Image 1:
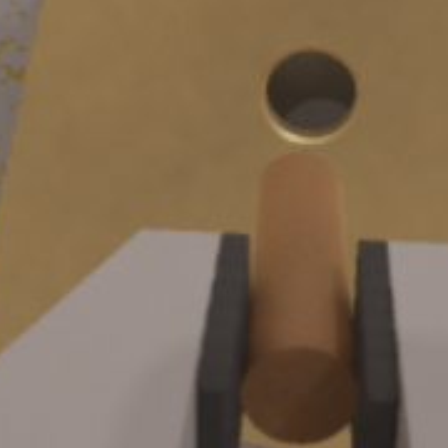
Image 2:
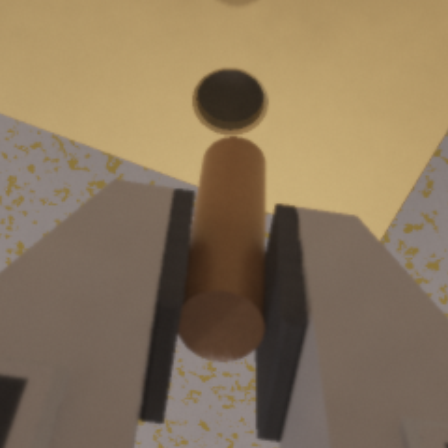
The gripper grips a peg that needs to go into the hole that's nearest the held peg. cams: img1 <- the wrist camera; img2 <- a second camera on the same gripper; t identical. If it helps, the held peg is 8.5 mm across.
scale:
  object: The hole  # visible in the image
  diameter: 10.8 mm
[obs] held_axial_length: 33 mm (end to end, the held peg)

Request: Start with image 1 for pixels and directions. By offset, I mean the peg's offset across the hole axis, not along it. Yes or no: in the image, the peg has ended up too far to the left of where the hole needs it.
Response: Yes
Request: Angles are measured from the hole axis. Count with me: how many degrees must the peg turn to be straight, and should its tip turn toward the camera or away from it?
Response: 3 degrees, away from the camera.
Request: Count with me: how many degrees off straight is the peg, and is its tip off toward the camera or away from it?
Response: 3 degrees, toward the camera.
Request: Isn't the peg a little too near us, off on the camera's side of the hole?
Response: No
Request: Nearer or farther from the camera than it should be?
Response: farther
